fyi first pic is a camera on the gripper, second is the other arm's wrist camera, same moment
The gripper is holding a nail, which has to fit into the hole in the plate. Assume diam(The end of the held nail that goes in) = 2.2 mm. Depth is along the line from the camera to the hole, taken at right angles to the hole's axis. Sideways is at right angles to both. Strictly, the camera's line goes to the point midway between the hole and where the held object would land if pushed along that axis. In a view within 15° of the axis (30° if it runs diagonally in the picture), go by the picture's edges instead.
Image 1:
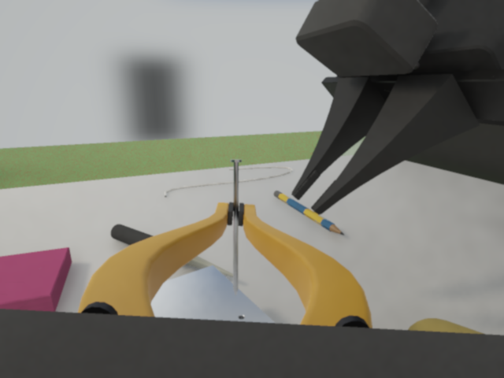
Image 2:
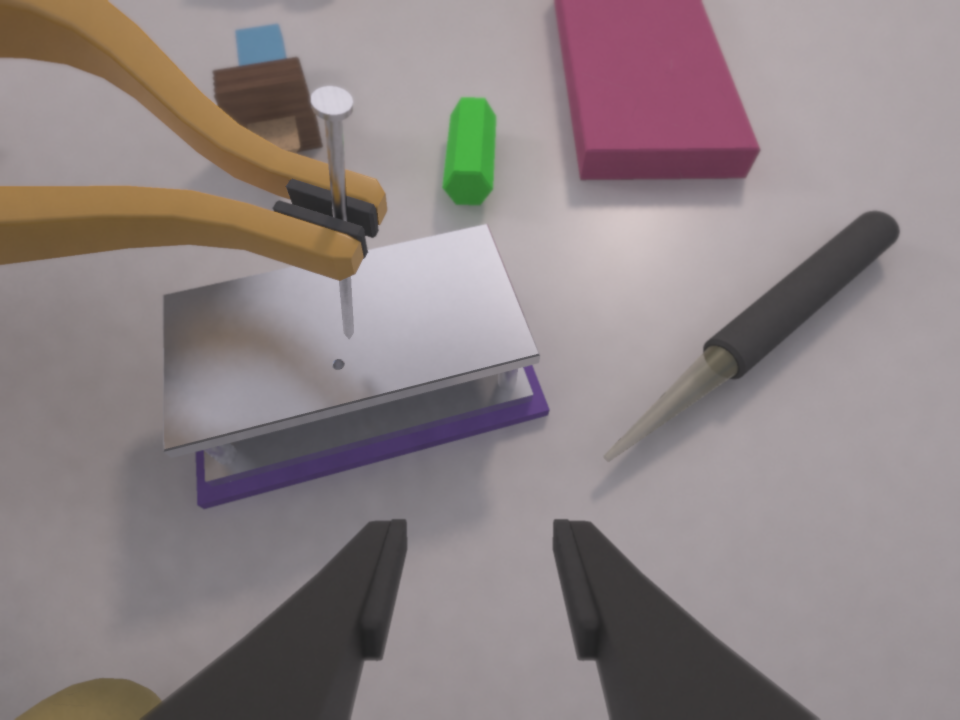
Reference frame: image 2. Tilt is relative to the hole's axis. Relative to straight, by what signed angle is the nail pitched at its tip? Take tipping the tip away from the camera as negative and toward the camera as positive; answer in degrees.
-7.4°
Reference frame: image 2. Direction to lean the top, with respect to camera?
Away from the camera.
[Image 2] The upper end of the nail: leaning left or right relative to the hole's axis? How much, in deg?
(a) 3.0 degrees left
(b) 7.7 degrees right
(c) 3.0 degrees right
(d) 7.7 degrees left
b
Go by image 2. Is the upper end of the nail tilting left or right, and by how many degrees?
Right, 7.7 degrees
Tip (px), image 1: (235, 295)
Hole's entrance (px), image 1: (241, 317)
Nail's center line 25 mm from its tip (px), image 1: (235, 241)
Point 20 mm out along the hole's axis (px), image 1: (241, 278)
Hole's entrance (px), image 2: (338, 364)
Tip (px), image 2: (349, 338)
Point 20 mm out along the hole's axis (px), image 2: (315, 314)
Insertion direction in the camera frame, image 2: [0.00, 0.50, 0.87]
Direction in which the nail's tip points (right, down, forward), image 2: [-0.17, 0.44, 0.88]
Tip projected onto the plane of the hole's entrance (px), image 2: (357, 359)
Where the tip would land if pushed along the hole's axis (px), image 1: (235, 311)
